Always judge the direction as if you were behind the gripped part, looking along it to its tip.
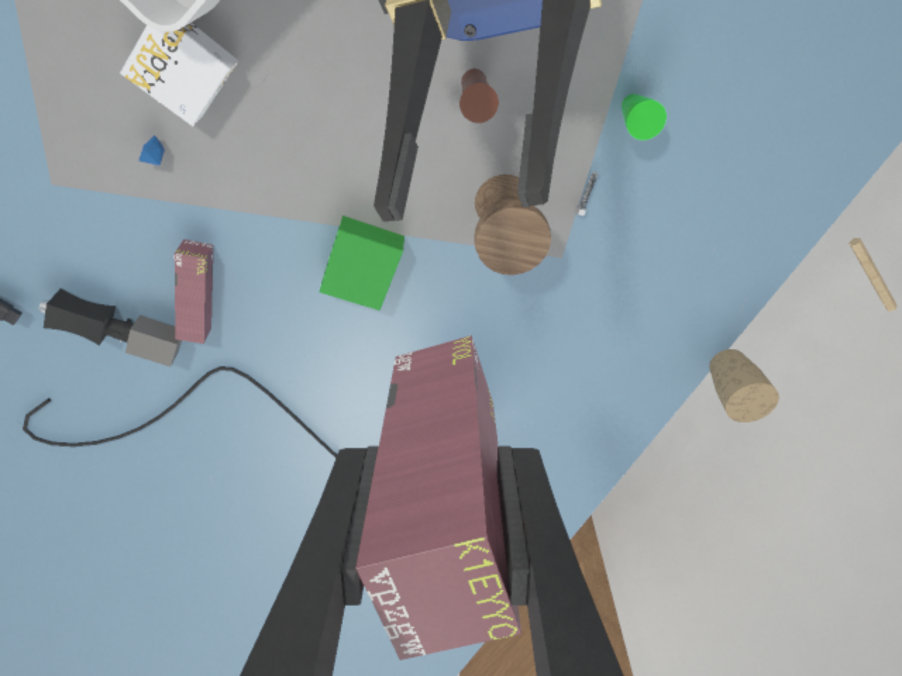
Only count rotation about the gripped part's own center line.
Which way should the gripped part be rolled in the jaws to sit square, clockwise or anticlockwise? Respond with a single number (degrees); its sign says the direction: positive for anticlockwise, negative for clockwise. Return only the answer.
-17
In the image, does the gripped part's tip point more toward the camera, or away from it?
Away
